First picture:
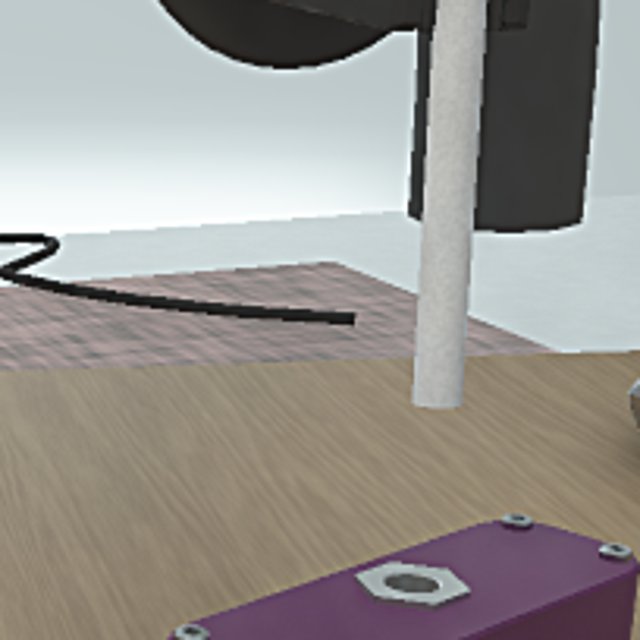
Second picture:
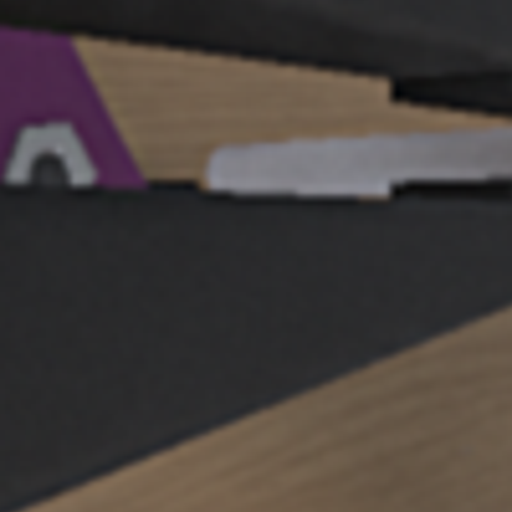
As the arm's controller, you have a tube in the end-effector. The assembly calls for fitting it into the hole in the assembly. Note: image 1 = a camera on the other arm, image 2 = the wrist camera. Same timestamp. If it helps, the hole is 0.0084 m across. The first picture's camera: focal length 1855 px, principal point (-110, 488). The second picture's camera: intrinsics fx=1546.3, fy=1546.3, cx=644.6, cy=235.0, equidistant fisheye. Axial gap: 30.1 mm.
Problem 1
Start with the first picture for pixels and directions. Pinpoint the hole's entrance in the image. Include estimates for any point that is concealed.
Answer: (412, 582)
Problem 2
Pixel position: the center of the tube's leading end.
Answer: (437, 403)
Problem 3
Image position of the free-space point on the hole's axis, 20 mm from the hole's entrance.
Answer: (422, 458)
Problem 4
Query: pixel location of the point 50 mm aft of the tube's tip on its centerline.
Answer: (457, 52)
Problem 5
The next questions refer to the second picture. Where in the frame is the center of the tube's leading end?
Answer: (227, 173)
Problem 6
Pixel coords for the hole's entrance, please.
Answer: (51, 179)
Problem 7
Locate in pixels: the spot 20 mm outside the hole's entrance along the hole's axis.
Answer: (148, 175)
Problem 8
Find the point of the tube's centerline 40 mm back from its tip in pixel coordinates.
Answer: (461, 161)
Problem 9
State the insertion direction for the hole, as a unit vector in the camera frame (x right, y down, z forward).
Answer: [-0.89, 0.01, 0.45]
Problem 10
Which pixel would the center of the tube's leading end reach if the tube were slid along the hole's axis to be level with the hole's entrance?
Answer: (76, 180)
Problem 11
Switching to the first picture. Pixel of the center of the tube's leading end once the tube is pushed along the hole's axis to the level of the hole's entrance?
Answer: (420, 594)
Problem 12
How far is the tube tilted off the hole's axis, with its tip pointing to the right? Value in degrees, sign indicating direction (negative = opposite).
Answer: 1.6
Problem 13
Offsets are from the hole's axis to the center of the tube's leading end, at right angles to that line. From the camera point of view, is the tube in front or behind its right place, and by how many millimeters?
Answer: In front, 4.7 mm
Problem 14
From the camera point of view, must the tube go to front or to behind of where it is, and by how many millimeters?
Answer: To behind, 4.7 mm
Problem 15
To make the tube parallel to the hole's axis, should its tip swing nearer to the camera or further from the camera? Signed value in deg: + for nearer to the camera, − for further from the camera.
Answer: -5.3
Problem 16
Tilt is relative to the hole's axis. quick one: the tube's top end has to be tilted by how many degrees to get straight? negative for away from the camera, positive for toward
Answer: +5.3°
